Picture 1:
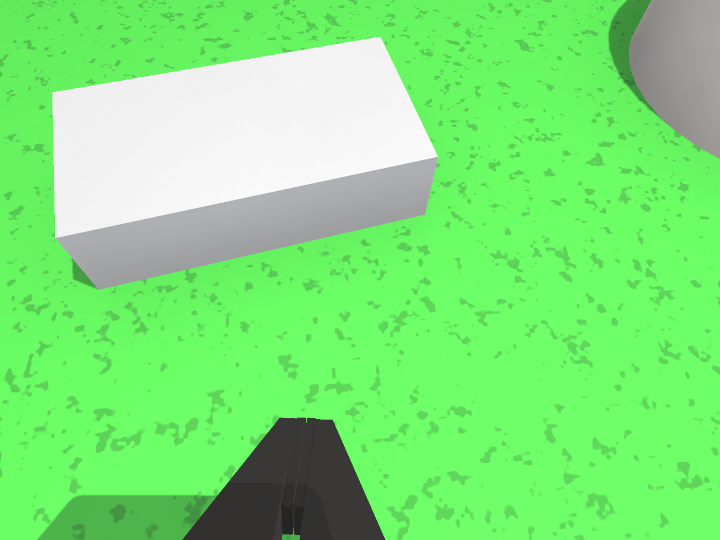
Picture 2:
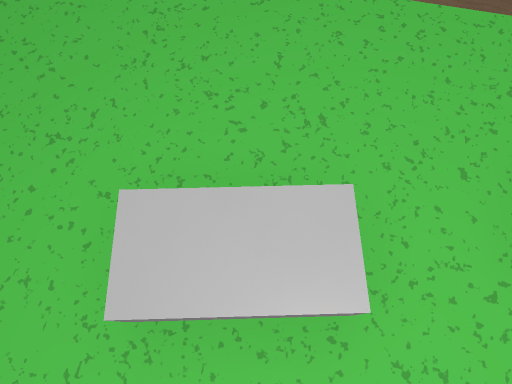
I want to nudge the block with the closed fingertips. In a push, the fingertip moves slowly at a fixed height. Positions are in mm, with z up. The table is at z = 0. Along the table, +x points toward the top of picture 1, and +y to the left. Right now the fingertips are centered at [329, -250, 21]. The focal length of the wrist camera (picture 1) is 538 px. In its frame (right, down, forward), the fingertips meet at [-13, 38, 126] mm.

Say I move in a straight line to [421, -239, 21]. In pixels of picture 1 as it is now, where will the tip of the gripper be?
[286, 137]

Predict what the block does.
It slides, and turns counterclockwise by about 20° (seen from above).
